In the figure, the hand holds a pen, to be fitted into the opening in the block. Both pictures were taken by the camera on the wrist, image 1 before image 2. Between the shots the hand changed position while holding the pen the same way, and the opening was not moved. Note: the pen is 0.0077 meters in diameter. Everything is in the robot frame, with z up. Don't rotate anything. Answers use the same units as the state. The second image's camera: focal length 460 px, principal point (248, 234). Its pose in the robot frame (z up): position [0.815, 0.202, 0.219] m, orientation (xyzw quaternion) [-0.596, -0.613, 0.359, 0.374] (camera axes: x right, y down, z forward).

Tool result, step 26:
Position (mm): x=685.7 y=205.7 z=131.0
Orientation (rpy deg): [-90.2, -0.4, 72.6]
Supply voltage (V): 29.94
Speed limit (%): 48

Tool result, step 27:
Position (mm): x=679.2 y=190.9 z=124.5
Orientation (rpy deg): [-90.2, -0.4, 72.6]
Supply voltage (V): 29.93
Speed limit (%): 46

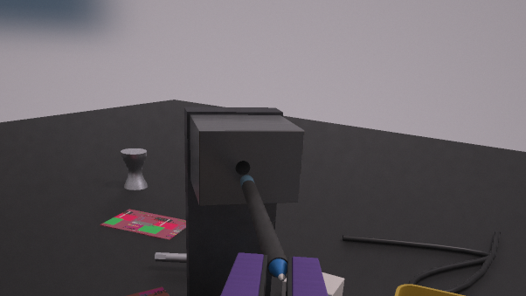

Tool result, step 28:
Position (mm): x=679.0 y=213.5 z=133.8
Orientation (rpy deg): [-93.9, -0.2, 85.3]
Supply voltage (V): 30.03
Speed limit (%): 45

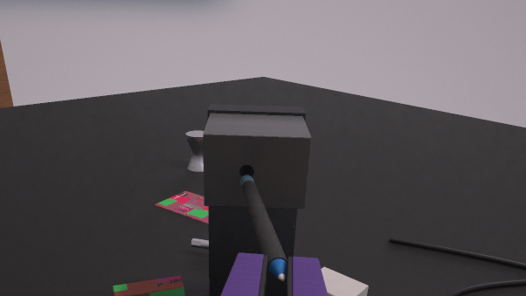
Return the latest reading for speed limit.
45%
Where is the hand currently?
x=679.0 y=213.5 z=133.8
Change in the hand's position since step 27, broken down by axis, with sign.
x=-0.2 y=22.6 z=9.3
